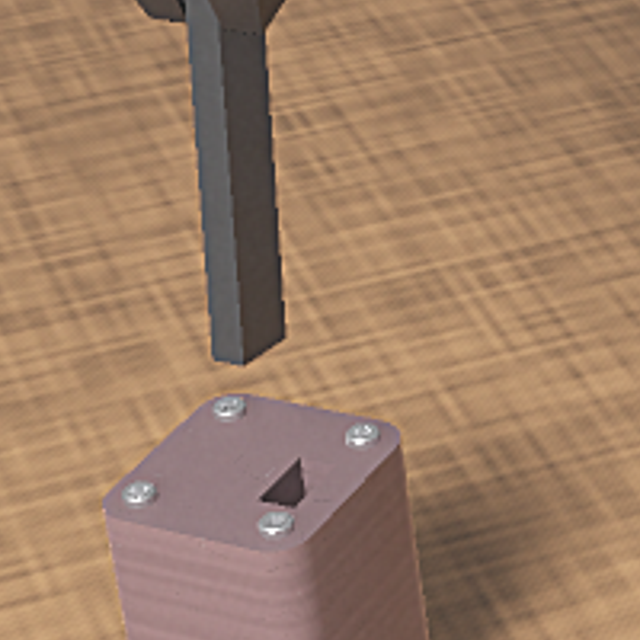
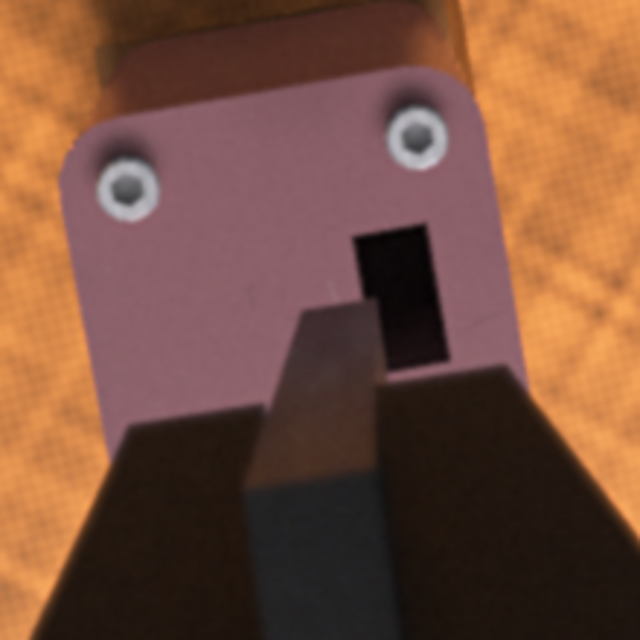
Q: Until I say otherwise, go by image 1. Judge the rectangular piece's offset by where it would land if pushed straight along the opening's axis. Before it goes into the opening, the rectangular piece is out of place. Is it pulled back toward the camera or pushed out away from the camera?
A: Pushed out

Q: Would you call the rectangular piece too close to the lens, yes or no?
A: No

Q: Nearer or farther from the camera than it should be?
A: farther

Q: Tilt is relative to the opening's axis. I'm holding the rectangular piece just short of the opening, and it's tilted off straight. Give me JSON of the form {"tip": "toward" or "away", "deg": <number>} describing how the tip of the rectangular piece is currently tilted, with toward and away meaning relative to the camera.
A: {"tip": "toward", "deg": 7}

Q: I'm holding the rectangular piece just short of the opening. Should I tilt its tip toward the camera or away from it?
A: Away from the camera.

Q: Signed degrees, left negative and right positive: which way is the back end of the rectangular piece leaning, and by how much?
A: +4°

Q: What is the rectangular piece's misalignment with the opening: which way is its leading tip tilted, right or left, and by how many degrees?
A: Left, 4 degrees

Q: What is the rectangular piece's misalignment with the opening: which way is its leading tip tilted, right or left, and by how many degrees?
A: Left, 4 degrees

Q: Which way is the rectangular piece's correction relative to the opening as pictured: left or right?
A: Right
